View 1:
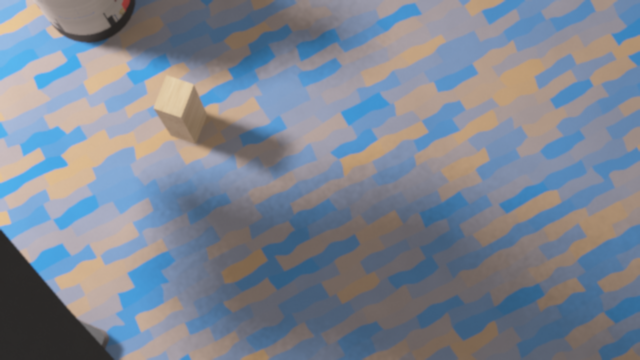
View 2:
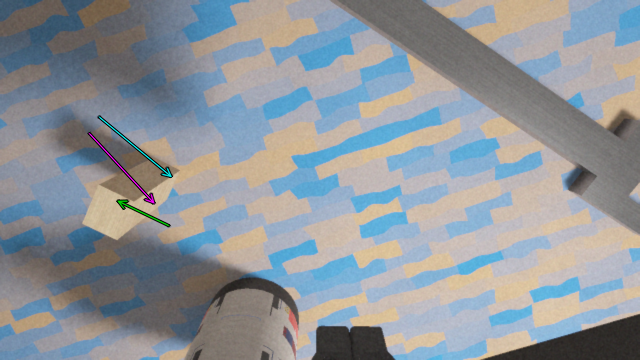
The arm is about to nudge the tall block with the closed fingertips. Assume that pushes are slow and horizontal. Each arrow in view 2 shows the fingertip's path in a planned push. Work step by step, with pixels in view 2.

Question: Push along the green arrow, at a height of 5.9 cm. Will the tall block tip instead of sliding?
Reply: Center of mass: (137, 193)
Path: (168, 225) to (118, 201)
The push is 5.9 cm up, and the edge of the base is 0.9 cm past the center of mass.
Tipping takes table friction over about 0.2, and most tables have more.
Answer: Yes.
